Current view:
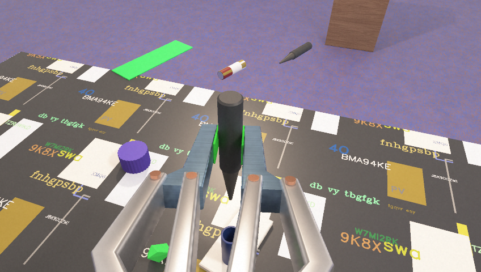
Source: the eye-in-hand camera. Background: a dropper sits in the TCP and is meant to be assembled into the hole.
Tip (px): (230, 198)
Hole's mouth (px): (231, 234)
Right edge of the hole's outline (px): (239, 234)
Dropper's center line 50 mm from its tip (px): (230, 146)
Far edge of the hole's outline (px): (231, 227)
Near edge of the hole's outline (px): (231, 242)
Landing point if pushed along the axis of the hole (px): (230, 234)
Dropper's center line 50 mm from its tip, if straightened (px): (230, 146)
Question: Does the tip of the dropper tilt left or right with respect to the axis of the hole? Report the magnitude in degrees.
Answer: Left, 0.3°
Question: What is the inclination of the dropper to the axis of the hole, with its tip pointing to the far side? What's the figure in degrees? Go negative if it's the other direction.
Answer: 0.0
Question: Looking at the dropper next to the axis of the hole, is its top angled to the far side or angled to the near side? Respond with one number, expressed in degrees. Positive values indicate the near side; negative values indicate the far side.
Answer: 0.0
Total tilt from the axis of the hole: 0.3°
